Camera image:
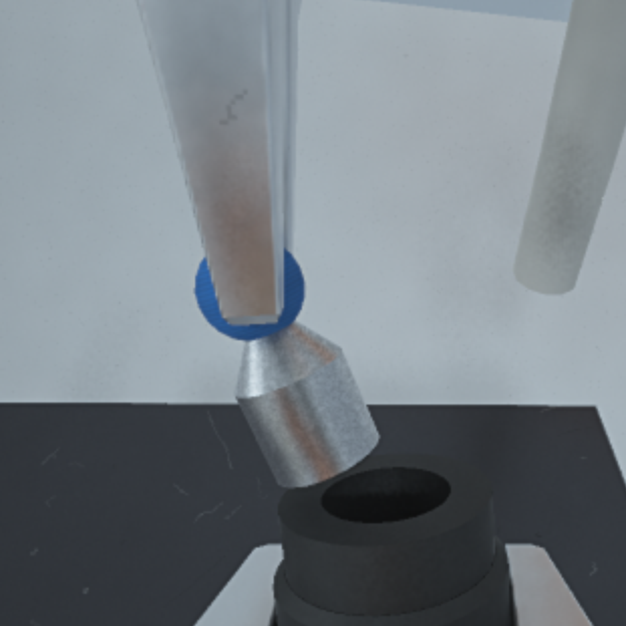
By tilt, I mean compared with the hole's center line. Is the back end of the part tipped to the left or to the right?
left

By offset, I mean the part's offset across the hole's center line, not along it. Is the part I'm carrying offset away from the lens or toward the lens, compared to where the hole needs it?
It's offset away from the lens.

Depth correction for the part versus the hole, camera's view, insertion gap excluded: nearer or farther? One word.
nearer

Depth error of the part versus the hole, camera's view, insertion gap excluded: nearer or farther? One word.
farther

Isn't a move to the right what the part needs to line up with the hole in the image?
Yes

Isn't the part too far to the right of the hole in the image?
No
